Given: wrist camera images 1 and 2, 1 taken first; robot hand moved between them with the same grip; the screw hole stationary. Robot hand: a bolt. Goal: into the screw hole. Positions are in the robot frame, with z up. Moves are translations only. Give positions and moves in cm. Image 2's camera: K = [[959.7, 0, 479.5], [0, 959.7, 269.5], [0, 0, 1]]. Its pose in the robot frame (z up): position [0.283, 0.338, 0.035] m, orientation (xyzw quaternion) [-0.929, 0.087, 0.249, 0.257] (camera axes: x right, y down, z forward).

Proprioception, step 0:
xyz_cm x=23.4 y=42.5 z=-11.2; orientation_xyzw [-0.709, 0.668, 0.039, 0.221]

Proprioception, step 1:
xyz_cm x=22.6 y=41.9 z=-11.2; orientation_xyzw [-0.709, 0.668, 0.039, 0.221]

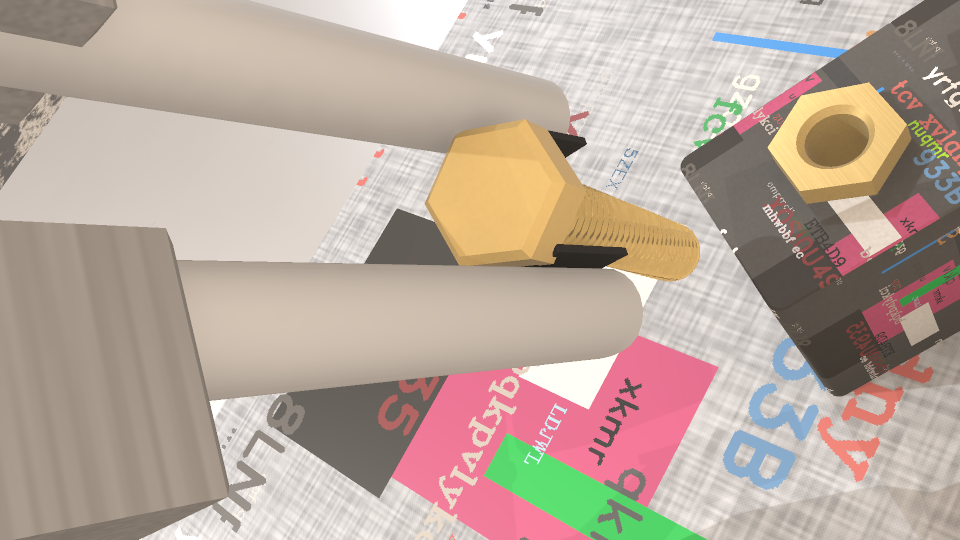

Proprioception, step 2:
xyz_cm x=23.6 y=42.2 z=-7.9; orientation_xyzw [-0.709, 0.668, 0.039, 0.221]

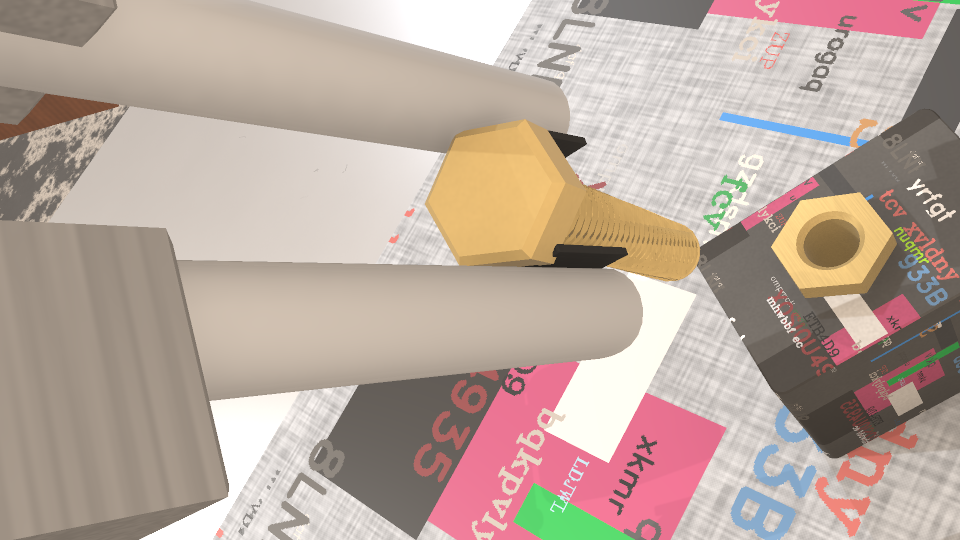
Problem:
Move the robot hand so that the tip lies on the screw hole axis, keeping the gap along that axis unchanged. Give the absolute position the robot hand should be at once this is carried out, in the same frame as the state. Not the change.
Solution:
x=26.1 y=43.7 z=-7.9
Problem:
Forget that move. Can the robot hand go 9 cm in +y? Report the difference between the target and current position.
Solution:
x=0.0 y=9.0 z=0.0
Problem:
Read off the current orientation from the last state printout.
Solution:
[-0.709, 0.668, 0.039, 0.221]
